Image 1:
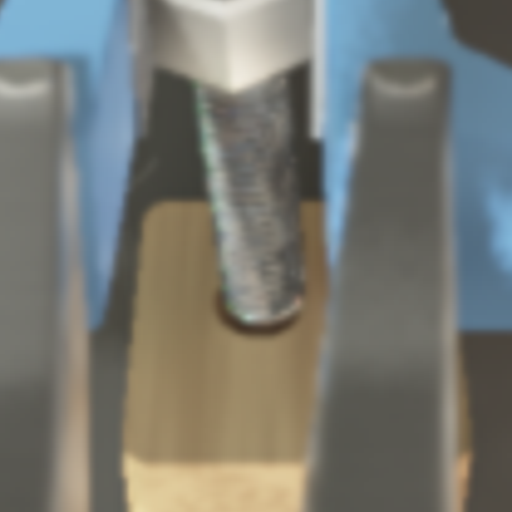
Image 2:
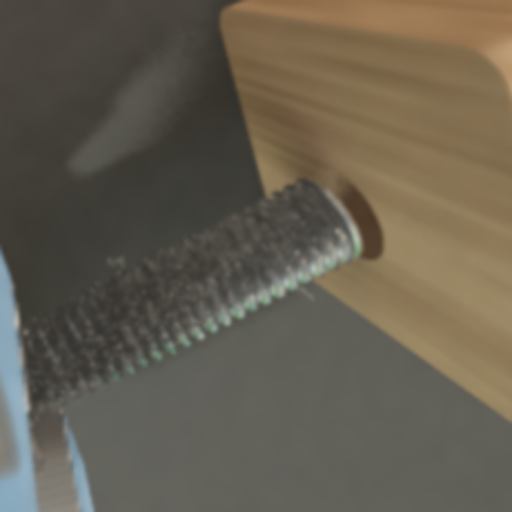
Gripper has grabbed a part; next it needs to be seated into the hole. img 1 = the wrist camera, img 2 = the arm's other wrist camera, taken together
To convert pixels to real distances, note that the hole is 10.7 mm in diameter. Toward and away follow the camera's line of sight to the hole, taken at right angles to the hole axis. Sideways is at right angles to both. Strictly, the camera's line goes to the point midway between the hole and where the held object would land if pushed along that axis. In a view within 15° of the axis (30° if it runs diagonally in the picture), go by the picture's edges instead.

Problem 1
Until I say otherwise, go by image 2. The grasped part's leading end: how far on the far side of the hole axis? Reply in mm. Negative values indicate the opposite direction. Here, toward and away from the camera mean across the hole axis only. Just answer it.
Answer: -0.5
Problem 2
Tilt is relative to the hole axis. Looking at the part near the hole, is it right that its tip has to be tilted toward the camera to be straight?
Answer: No
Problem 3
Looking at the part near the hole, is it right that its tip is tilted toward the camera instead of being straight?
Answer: Yes
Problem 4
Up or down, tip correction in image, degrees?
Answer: Down 3°
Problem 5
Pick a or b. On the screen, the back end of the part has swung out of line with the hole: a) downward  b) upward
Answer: a
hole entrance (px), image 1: (259, 302)
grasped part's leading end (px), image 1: (264, 291)
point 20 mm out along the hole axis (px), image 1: (257, 180)
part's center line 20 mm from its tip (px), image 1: (250, 169)
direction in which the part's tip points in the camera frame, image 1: [0.07, 0.78, 0.62]
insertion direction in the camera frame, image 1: [0.00, 0.79, 0.61]
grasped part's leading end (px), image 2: (329, 216)
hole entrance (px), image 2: (346, 214)
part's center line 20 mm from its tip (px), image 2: (168, 299)
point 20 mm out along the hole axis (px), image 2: (181, 286)
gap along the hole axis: 2.0 mm
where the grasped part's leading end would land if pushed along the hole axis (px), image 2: (345, 209)
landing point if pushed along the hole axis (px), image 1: (264, 302)
